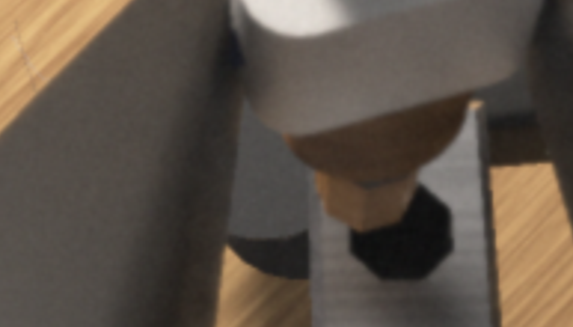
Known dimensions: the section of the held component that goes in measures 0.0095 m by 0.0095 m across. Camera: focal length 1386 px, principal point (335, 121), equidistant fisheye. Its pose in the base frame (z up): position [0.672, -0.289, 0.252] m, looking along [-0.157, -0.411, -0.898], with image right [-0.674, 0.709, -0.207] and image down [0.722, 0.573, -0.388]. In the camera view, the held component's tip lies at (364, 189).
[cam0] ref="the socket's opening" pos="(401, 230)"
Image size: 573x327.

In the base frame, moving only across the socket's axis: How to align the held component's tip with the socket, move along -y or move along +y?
+y
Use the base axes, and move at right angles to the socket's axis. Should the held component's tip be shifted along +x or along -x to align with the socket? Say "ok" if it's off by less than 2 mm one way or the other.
ok
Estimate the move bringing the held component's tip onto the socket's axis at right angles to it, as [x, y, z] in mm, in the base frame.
[-1.0, 4.4, -0.8]
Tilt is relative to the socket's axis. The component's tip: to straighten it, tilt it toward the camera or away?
Away, by 2°.
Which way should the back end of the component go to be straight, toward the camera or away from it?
Toward the camera, by 2°.
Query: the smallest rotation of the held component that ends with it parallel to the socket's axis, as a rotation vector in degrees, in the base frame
[0, 3, 0]
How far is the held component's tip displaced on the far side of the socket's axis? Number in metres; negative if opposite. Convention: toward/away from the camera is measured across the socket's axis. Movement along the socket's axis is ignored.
0.002
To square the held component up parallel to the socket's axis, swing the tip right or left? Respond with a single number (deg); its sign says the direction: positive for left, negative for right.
-2
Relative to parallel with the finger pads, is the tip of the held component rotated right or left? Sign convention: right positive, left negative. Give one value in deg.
-3
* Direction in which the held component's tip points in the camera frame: [-0.03, 0.44, 0.90]
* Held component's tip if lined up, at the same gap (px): (403, 210)
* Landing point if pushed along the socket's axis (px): (363, 210)
